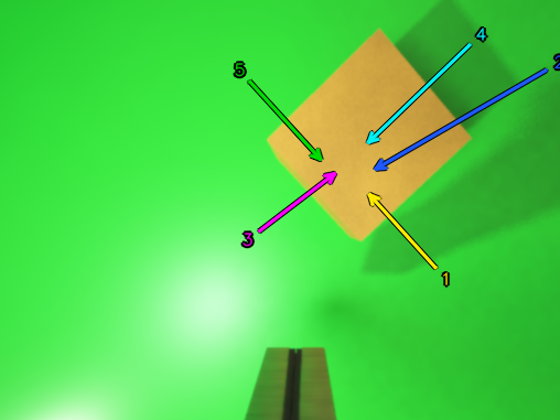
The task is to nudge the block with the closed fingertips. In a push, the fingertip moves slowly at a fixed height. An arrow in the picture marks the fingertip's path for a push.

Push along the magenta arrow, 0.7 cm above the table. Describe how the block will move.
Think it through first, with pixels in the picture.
The push goes from [259, 230] to [334, 173].
In the picture, it goes mostly right.
The center of mass is at [362, 149]. Projected to the push's height, it's at [358, 154].
The push's line passes through the center of mass.
Pushing right, through the center of mass, slides it with almost no turn.
Answer: It slides along with almost no turn.
